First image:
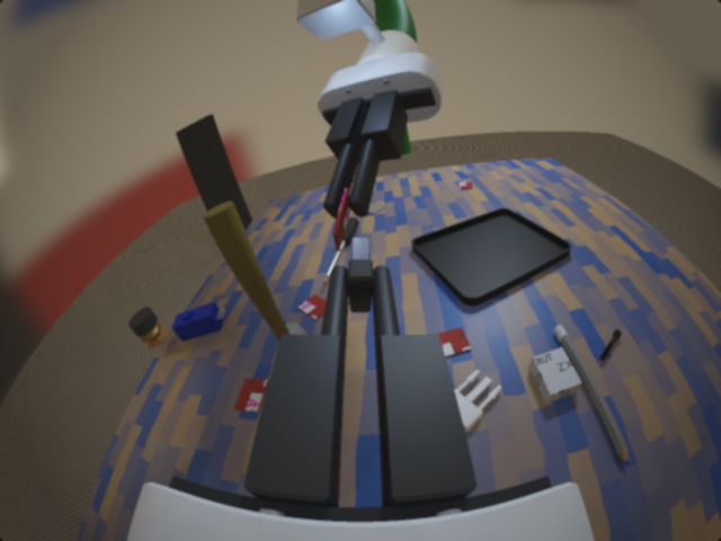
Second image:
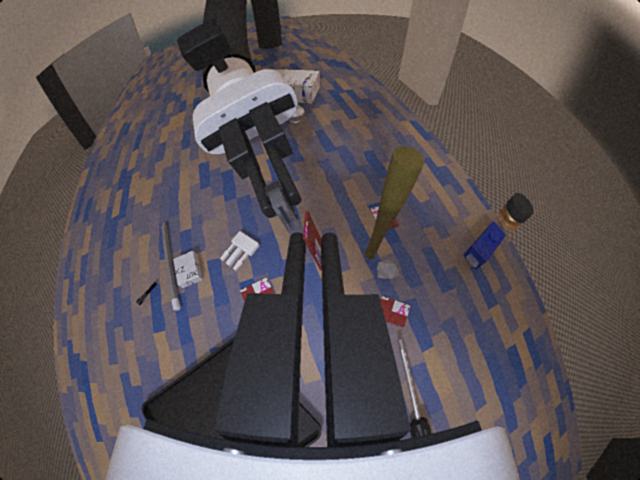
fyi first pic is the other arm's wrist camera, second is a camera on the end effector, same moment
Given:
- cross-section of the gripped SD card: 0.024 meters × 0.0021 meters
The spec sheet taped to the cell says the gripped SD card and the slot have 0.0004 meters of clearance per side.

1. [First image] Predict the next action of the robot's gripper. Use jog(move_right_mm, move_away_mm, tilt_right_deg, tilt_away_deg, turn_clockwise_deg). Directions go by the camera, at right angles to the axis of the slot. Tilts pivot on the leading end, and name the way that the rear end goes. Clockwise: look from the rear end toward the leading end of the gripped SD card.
jog(14.1, -4.9, -11, 18, 0)

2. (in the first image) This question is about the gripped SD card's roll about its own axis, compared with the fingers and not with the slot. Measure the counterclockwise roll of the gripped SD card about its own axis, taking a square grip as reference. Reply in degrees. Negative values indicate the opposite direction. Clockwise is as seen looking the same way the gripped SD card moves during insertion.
23

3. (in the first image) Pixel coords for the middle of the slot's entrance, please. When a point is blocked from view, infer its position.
[360, 257]

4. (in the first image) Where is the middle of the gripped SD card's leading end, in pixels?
[336, 243]

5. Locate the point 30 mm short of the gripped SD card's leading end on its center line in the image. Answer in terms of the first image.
[347, 201]

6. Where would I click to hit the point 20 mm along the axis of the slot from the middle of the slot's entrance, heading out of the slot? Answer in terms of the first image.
[360, 231]

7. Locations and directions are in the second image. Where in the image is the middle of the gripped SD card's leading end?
[313, 226]

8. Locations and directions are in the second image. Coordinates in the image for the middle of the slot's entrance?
[287, 219]

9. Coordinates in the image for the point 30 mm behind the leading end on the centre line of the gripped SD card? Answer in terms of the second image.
[313, 252]

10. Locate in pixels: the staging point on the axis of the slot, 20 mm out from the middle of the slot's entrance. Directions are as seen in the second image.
[294, 238]

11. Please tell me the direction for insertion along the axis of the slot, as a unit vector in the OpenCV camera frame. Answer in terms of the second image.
[-0.31, -0.67, 0.68]

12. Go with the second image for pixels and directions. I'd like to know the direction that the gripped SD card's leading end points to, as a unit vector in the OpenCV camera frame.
[-0.02, -0.54, 0.84]

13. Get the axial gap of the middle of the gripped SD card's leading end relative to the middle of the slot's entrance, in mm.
14 mm

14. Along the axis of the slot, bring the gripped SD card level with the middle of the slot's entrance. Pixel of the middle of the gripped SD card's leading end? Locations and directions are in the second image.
[307, 213]

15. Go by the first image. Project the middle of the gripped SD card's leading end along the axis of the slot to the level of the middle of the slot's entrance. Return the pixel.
[334, 261]
